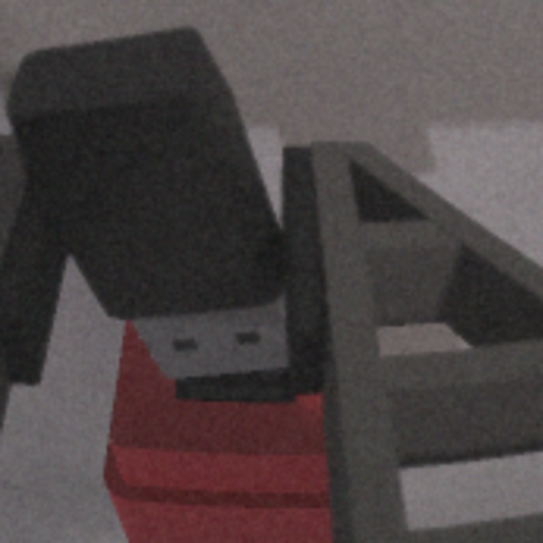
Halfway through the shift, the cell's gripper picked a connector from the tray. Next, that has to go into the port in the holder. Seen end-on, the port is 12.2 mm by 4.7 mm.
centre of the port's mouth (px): (236, 382)

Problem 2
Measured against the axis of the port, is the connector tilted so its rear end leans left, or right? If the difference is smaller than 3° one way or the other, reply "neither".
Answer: left

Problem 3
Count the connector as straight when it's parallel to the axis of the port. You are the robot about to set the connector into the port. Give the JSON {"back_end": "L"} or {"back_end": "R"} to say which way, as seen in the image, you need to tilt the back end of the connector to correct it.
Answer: {"back_end": "R"}
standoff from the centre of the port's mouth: 16 mm
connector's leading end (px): (233, 353)

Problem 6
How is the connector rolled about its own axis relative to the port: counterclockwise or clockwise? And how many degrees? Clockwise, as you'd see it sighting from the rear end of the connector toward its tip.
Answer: 2° counterclockwise

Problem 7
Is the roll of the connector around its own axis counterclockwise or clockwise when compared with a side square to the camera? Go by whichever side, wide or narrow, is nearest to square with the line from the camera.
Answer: clockwise

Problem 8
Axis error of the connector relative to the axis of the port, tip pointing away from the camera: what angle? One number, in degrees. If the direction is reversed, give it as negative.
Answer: -6

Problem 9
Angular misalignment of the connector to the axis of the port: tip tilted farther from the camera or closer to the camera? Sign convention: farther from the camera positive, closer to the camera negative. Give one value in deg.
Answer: -6
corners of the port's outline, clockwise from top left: (178, 361), (296, 365), (296, 403), (174, 399)
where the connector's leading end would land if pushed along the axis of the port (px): (234, 417)

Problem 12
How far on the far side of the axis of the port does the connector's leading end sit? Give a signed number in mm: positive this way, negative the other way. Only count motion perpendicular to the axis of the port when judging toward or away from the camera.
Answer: -4

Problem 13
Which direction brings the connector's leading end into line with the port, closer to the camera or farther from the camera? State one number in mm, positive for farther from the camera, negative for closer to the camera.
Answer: +4
